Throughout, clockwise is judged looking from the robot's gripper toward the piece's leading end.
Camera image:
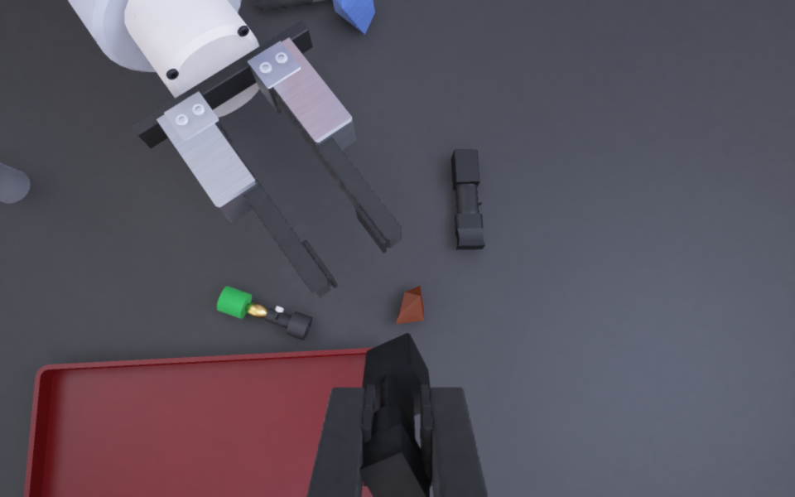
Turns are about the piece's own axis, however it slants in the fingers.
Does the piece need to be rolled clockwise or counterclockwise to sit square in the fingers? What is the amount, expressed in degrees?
clockwise, 26°

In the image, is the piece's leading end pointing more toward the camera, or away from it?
away
